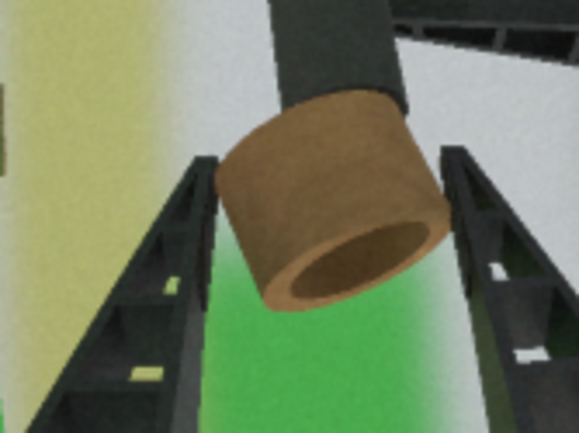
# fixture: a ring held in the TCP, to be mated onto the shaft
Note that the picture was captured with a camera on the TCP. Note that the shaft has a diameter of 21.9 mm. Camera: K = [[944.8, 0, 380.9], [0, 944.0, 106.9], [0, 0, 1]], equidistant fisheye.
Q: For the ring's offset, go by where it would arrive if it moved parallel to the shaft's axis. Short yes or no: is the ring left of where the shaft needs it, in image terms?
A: Yes
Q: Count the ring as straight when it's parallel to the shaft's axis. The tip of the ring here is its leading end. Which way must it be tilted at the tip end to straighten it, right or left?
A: right
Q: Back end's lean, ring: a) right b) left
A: a
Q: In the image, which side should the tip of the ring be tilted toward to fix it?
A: Right
